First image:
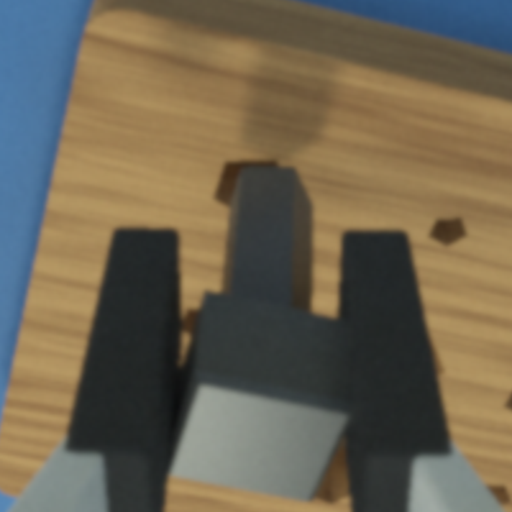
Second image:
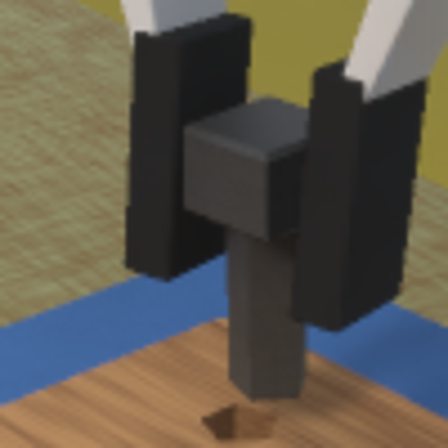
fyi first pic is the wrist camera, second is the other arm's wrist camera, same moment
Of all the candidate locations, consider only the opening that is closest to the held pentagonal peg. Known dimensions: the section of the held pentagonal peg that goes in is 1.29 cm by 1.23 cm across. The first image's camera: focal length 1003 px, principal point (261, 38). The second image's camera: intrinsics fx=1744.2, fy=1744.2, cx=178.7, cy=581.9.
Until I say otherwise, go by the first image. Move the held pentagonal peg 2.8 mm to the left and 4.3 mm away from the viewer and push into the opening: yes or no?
Yes. It's already straight, so go ahead.
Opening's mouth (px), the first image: (252, 187)
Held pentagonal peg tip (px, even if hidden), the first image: (270, 192)
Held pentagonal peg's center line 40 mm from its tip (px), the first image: (258, 412)
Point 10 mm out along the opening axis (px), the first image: (251, 230)
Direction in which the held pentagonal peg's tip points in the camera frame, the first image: [0.04, -0.53, 0.85]
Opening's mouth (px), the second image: (240, 423)
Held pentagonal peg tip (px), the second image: (269, 385)
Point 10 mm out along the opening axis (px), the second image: (241, 370)
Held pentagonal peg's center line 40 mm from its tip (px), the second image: (268, 153)
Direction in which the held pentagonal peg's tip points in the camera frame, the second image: [0.04, 0.82, 0.57]
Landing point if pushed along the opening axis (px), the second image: (268, 417)
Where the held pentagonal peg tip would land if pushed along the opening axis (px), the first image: (270, 167)

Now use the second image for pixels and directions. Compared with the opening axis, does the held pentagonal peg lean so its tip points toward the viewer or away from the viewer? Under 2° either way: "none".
none
